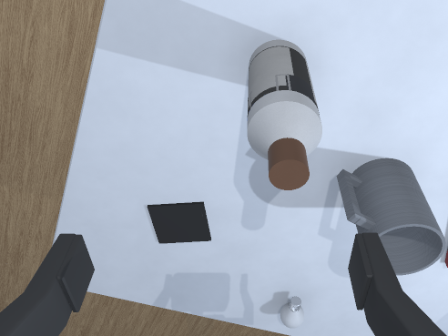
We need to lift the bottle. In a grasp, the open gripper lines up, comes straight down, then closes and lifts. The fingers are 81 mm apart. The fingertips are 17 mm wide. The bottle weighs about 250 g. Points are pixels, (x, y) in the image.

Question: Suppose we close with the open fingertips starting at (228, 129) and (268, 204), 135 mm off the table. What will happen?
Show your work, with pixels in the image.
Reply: Way in: clear.
Between the pads: nothing. They close 8 mm to the side of it.
Answer: The fingers miss it, and close on air.
